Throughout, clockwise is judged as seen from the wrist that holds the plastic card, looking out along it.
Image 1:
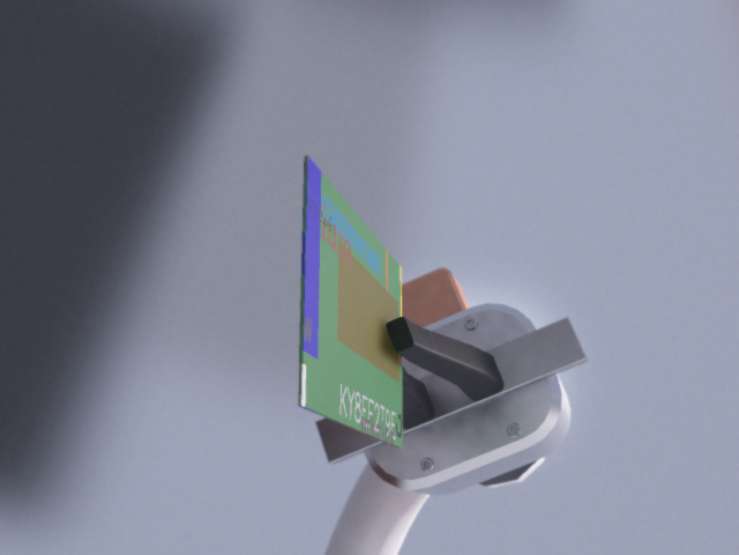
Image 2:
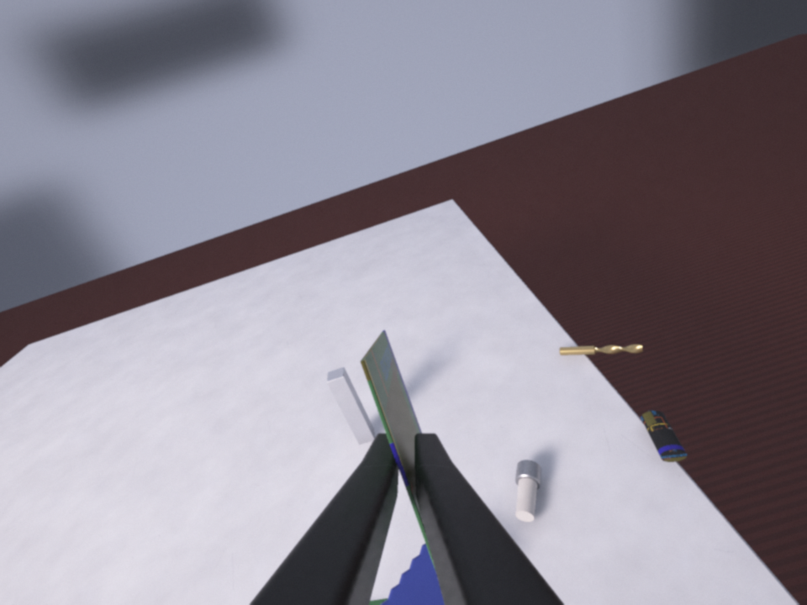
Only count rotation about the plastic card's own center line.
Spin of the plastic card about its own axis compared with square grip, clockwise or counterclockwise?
Counterclockwise

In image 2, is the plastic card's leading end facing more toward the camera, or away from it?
Away

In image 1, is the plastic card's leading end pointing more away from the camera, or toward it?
Toward

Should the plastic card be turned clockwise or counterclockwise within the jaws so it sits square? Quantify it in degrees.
Clockwise, 19.7 degrees
